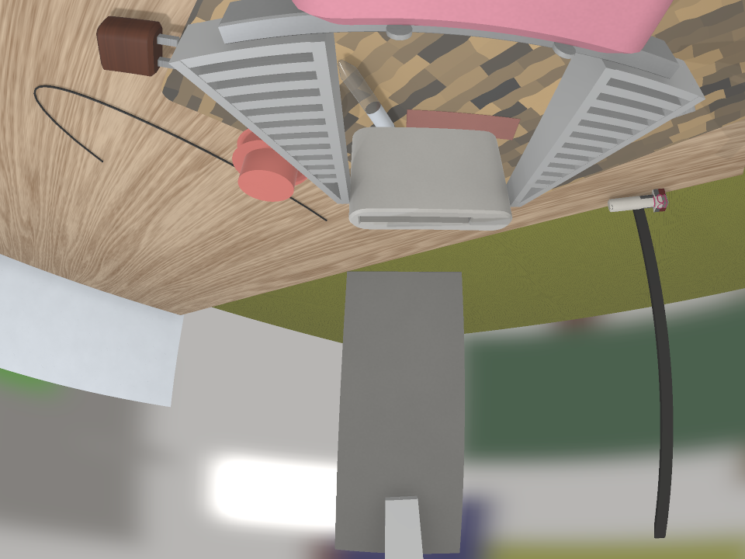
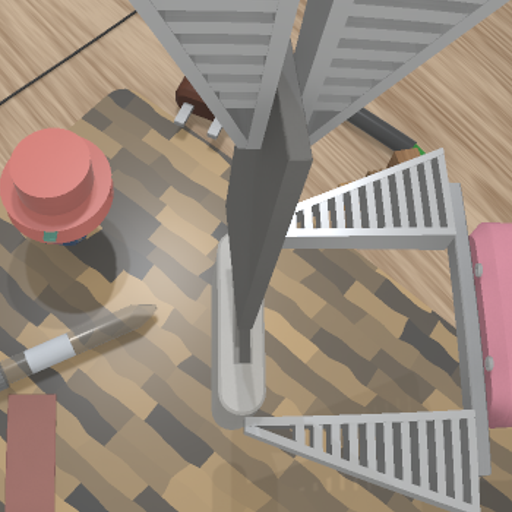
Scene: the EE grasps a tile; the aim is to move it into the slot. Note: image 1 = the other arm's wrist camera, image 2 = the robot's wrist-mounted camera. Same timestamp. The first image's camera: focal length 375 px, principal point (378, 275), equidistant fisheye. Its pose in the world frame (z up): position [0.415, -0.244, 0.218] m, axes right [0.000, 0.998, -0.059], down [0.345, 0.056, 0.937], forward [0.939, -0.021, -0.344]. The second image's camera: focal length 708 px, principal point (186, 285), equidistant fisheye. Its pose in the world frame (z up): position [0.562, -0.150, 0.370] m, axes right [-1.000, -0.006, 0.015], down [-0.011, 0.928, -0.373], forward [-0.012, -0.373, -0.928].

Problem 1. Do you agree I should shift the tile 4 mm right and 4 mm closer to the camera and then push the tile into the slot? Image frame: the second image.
No. Turn the tile 4 degrees clockwise, as seen from its back end. Then make that move, and slide it straight in.
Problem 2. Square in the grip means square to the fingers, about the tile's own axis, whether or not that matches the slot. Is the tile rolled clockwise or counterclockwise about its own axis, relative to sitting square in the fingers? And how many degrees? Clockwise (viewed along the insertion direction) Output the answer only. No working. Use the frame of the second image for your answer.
3 degrees counterclockwise
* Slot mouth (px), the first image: (416, 220)
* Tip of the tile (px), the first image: (404, 273)
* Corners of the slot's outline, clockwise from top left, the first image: (360, 217), (471, 218), (468, 224), (360, 223)
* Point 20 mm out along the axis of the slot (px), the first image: (418, 269)
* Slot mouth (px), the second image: (242, 300)
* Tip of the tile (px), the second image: (238, 265)
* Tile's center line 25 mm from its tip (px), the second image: (246, 231)
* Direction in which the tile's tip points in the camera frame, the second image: [-0.02, 0.35, 0.94]
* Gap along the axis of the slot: 20 mm
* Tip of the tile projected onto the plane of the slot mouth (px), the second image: (233, 286)
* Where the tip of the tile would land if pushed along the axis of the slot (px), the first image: (402, 224)
